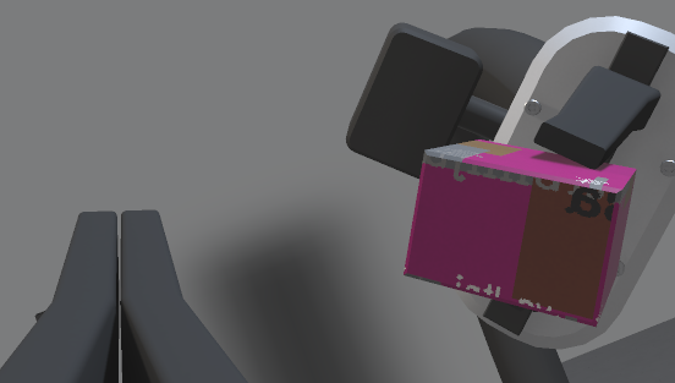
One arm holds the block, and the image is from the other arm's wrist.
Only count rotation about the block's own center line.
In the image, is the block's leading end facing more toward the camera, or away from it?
Toward

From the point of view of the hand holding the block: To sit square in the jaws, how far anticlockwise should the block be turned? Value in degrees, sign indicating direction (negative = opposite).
15.3
